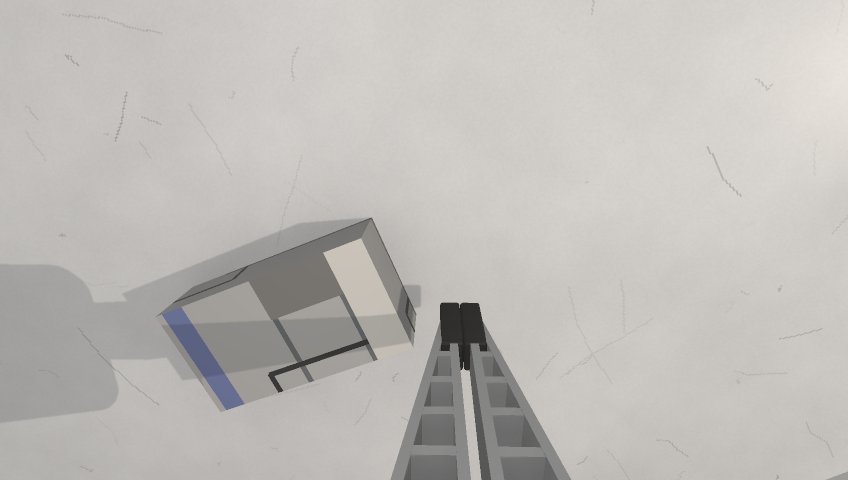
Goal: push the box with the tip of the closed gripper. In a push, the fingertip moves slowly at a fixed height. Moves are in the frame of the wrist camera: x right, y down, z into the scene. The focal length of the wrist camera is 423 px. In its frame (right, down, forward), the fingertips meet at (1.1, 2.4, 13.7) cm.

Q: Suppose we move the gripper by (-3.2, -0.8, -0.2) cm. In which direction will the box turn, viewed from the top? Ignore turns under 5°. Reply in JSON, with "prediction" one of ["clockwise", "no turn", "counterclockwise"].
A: {"prediction": "counterclockwise"}

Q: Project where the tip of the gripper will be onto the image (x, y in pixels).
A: (359, 291)

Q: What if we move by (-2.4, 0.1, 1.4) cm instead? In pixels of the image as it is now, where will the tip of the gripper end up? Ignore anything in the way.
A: (388, 310)

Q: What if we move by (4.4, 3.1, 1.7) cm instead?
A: (576, 392)

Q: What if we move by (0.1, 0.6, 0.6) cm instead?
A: (461, 330)

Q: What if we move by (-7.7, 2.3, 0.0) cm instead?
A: (220, 386)
